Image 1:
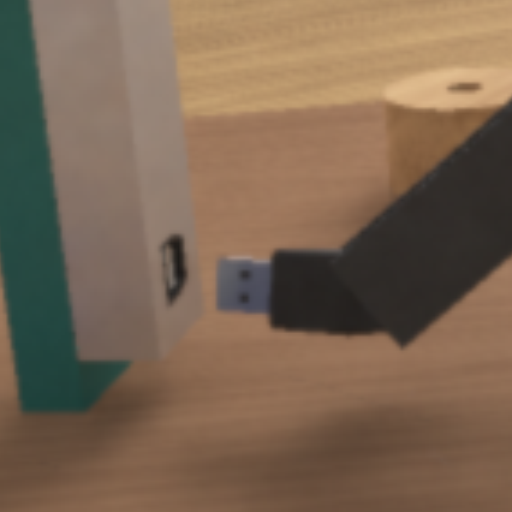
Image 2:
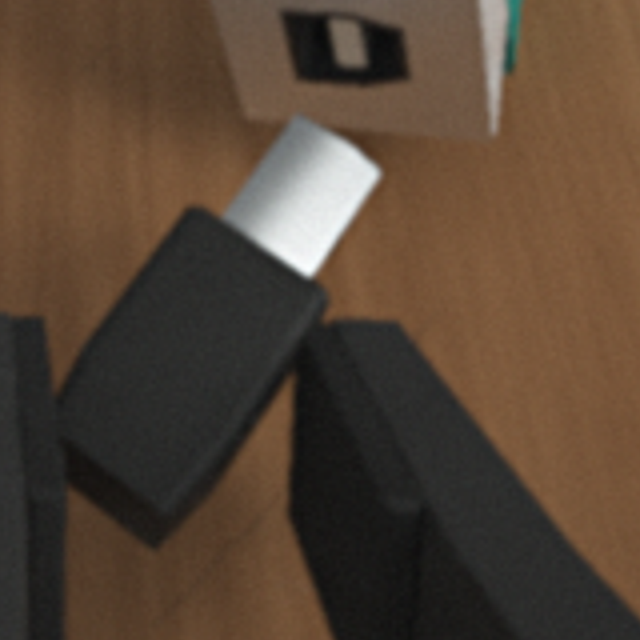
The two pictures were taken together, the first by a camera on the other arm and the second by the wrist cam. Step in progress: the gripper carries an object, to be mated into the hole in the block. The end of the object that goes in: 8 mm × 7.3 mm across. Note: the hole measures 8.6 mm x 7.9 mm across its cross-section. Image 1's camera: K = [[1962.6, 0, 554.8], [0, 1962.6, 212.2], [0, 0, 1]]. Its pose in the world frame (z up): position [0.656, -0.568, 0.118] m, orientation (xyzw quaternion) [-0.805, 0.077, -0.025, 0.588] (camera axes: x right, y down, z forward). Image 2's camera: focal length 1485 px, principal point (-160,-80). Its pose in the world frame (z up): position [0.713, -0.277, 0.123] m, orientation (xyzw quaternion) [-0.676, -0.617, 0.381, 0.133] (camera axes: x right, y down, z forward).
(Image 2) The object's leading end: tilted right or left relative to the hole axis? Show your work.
Leading end at (331,160)
30 mm back along its center line: (117,464)
If it were straight, that would be at (264,536)
The difference has a component of 159.9 px left
At about 15.13 px/mm, that's 159.9 / 15.13 = 10.6 mm
Its rear end leans asin(10.6 / 30) = 21° that way, so its leading end points right
Final answer: right

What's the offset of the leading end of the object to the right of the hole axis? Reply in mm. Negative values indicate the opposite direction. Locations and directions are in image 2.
0.4

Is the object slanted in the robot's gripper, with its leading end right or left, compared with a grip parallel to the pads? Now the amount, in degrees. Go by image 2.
right, 38°

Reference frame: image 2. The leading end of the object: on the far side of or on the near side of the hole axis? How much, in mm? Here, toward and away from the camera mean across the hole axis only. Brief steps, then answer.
Image 2: leading end at (331,160), hole at (346,50)
Image 1: leading end at (230,283), hole at (174,266)
Let g be the gap along the axis, d the offset away from image 2's camera, and s the offset to the right in image 2
s ≈ 0.4 mm
In image 2 it looks 8.7 mm out along the axis: 0.82 g + 0.57 d = 8.7
In image 1 it looks 2.6 mm across the axis (down is positive): 0.99 d - 0.13 s = 2.6
Solving: g = 8.7 mm, d = 2.7 mm
Final answer: far side, 2.7 mm

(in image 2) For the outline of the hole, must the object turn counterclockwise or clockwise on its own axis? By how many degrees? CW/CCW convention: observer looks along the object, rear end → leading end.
counterclockwise, 18°

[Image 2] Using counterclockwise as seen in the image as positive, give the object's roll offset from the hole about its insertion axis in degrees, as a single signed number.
-18
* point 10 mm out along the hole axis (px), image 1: (236,266)
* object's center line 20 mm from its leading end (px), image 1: (335,291)
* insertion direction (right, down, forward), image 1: [-0.99, 0.00, 0.17]
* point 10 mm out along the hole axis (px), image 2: (327,155)
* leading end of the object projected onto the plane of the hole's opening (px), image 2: (348,69)
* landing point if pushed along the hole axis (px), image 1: (176,283)
